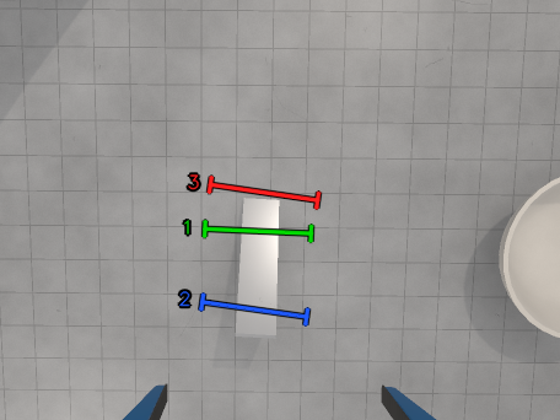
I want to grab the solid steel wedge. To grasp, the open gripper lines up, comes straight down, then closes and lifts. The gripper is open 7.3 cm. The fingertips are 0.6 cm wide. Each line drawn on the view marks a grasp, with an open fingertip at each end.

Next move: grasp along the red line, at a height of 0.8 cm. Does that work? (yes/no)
no
